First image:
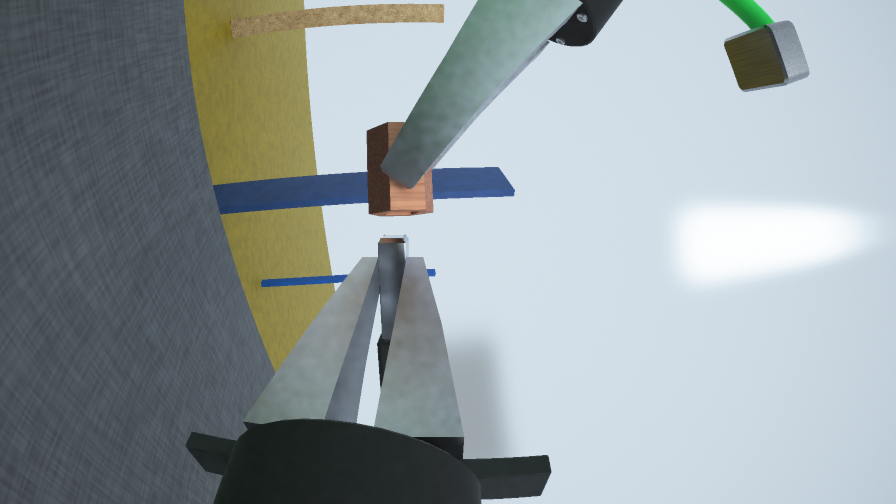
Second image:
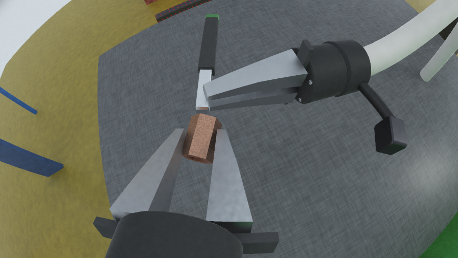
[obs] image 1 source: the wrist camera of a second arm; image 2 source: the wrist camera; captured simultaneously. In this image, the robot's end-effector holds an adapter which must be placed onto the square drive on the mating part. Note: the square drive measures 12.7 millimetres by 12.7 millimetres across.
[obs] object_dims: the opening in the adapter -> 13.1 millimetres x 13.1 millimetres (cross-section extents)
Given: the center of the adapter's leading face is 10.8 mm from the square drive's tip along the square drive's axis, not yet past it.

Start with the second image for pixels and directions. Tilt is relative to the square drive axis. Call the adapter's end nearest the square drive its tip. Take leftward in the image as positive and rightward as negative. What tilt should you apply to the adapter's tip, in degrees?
11°

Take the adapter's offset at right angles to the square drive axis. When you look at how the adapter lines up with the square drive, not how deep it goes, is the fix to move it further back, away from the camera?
Yes

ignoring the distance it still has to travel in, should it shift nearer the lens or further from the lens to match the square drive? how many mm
further from the lens, 5.1 mm

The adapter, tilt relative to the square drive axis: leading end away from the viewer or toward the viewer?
toward

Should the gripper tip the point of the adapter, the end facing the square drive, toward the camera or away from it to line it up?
Away from it

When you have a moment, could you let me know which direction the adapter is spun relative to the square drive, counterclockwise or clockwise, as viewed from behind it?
Counterclockwise

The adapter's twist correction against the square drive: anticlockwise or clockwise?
The twist correction is clockwise.
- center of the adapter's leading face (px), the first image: (401, 213)
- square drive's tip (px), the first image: (393, 236)
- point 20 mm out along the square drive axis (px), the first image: (392, 191)
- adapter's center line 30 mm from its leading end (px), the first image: (399, 146)
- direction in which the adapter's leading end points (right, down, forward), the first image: [0.05, 1.00, 0.01]
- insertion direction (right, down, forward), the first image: [0.00, 0.98, 0.20]
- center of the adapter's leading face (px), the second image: (206, 120)
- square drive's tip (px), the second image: (202, 111)
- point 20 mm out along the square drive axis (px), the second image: (200, 131)
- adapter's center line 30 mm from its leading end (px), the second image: (198, 151)
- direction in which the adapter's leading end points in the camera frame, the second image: [0.21, -0.92, 0.34]
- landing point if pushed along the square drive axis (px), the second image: (207, 109)
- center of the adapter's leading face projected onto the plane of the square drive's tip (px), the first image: (402, 238)
